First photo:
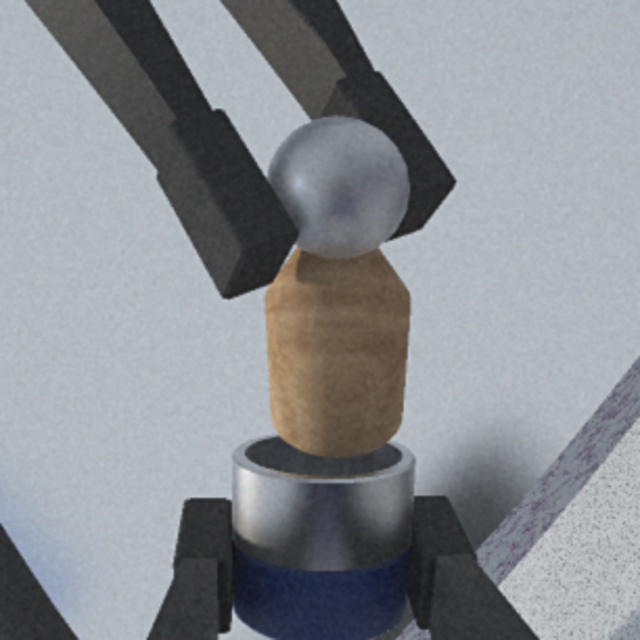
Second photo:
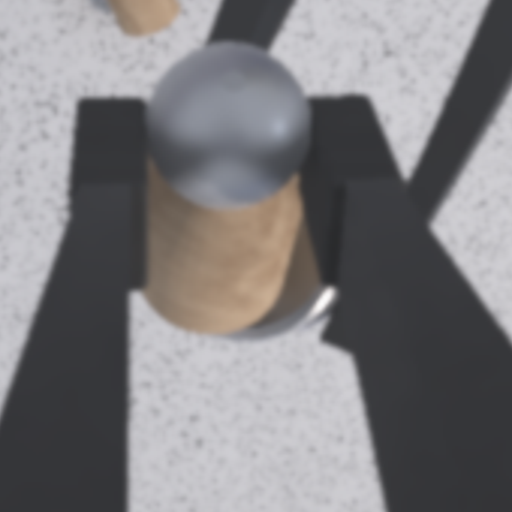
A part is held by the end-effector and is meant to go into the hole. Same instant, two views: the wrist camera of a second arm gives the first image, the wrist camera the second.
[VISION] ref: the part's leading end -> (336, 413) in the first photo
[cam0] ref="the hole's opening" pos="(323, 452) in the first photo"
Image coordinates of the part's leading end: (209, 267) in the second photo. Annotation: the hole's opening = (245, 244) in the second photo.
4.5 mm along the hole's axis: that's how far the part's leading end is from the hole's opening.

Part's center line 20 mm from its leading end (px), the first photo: (337, 296)
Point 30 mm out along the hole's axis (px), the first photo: (326, 234)
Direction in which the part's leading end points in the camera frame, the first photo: [0.06, 0.76, 0.65]
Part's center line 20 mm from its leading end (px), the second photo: (219, 195)
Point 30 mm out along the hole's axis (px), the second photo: (190, 237)
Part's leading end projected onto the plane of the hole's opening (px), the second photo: (217, 267)
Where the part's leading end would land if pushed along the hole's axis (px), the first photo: (335, 444)
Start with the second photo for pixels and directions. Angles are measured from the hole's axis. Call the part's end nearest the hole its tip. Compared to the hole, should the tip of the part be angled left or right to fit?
Right.
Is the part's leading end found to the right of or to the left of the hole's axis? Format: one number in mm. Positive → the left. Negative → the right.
3.9
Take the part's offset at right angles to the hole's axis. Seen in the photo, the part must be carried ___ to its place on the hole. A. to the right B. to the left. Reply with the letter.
A
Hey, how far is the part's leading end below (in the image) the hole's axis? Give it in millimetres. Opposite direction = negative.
2.9
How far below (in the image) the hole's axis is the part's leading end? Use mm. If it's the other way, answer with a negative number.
2.9
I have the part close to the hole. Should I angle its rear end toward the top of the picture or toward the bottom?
Bottom
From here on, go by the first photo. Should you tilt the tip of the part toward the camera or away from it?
toward
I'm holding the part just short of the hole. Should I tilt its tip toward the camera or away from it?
Toward the camera.
